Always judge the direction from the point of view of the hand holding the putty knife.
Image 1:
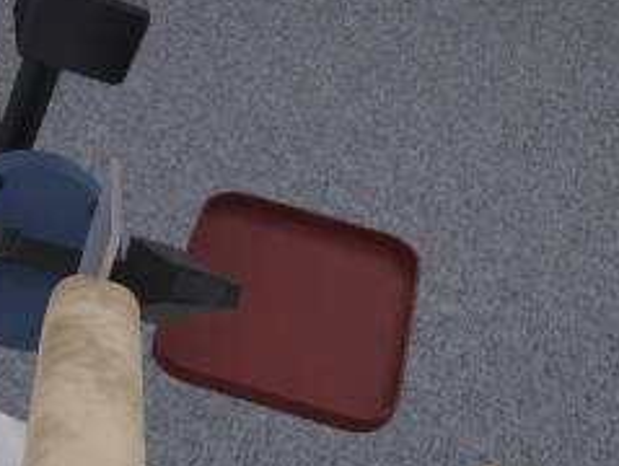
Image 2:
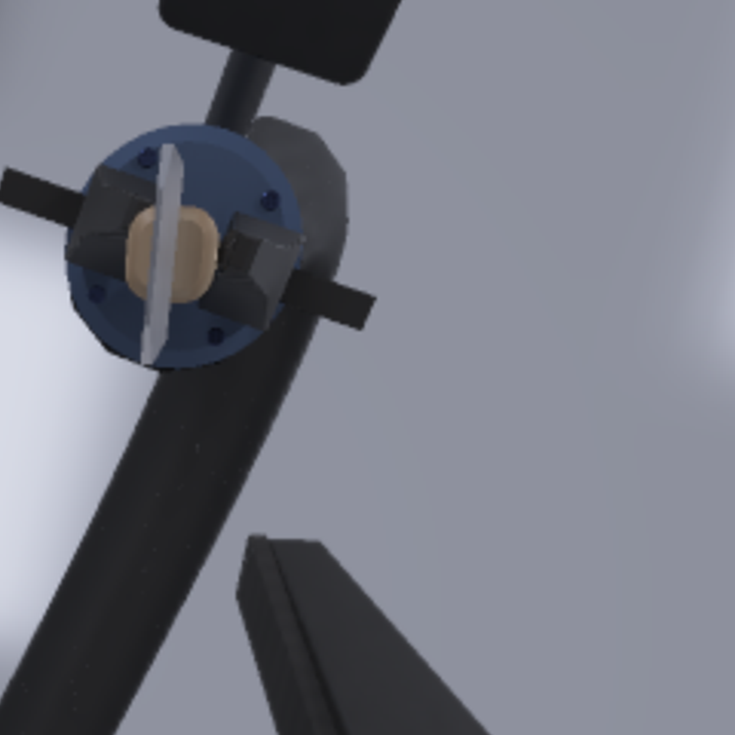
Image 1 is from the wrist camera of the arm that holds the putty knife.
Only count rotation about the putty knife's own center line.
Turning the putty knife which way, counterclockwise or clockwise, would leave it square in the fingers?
Counterclockwise
